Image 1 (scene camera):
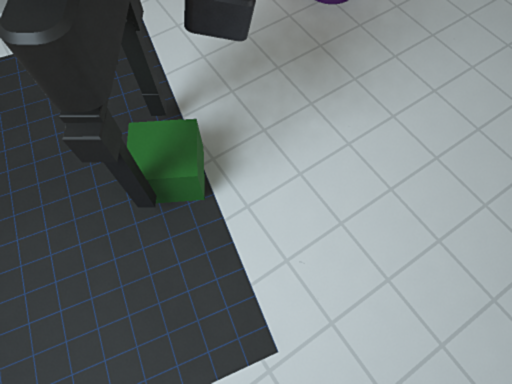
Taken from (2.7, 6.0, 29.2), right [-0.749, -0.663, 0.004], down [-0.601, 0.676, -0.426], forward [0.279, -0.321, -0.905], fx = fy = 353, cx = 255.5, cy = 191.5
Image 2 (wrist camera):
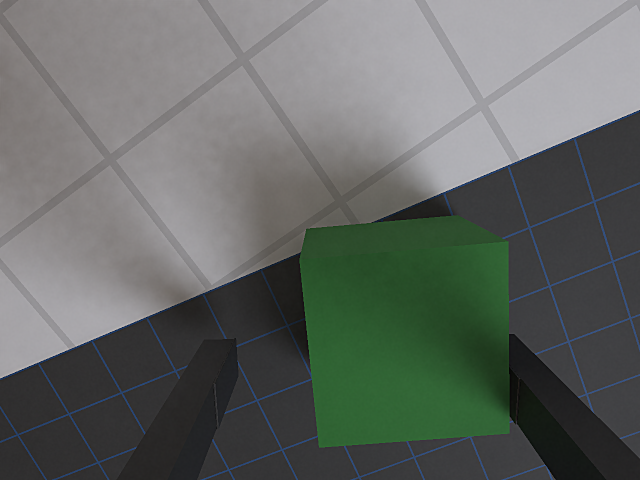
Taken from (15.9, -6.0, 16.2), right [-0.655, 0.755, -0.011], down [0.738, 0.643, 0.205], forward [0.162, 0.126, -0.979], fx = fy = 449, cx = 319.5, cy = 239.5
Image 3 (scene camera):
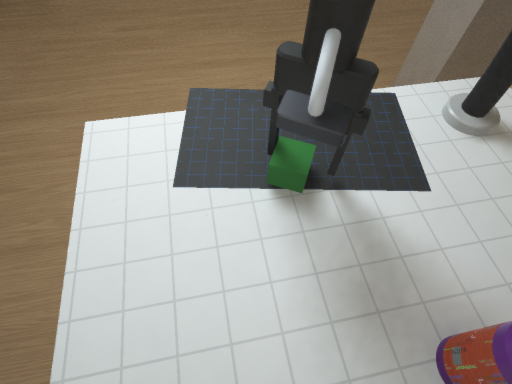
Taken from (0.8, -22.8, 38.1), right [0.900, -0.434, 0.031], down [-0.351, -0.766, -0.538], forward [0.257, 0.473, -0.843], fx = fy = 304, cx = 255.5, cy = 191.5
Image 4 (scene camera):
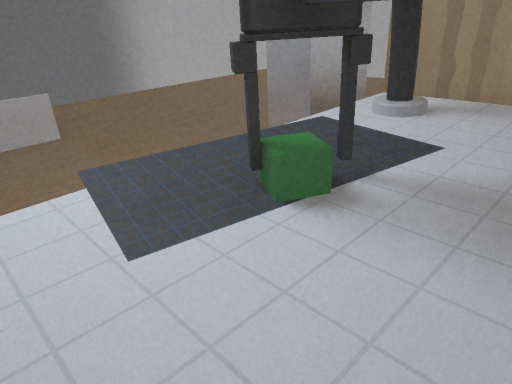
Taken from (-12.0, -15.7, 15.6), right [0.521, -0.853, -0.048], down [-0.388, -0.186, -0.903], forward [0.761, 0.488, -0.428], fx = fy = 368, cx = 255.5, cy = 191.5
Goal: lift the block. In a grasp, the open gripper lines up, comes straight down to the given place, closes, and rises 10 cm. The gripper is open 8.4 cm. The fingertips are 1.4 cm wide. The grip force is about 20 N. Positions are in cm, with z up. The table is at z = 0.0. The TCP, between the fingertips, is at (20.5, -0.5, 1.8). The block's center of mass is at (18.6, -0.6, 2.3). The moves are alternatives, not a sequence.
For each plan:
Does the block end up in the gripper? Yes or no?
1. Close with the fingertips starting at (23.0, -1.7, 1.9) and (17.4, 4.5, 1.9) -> Yes
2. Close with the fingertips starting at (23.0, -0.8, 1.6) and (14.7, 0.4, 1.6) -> Yes
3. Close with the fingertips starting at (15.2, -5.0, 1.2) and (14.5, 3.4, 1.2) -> No
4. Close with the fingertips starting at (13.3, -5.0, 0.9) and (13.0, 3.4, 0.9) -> No
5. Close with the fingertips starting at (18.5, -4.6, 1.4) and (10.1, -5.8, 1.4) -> No
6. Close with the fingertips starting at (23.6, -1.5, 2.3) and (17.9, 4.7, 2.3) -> Yes
